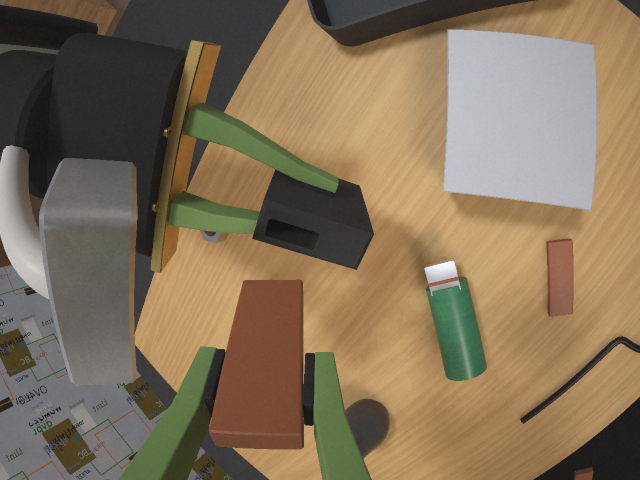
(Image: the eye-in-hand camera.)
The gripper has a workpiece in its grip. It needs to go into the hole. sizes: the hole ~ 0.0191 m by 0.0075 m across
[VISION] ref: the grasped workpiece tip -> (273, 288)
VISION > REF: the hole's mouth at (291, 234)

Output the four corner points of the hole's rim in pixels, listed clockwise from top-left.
(269, 217), (319, 233), (313, 250), (263, 235)
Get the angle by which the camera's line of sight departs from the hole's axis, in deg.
29°
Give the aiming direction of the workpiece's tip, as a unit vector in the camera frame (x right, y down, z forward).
[-0.05, -0.47, 0.88]
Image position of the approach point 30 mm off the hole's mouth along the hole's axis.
(284, 283)
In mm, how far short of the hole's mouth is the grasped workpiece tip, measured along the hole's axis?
27 mm
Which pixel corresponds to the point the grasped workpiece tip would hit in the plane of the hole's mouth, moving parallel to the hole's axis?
(281, 244)
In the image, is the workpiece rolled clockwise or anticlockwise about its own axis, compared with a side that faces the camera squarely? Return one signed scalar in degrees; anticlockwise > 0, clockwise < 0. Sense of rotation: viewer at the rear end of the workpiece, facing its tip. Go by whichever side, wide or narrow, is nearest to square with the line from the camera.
10
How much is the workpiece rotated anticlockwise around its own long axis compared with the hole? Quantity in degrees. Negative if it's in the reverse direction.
19
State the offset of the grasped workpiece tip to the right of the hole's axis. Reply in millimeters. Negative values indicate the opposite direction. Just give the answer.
-3
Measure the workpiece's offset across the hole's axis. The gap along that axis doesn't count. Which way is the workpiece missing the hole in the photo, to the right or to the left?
It's missing it to the left.
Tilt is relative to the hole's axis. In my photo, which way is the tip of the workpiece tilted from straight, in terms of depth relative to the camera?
Away from the camera
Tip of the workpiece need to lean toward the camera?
Yes
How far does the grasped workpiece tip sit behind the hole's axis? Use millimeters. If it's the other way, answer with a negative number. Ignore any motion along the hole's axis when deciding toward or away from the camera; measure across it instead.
5
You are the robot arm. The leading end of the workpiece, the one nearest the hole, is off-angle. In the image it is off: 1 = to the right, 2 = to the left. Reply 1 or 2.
2
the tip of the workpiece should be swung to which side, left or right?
right
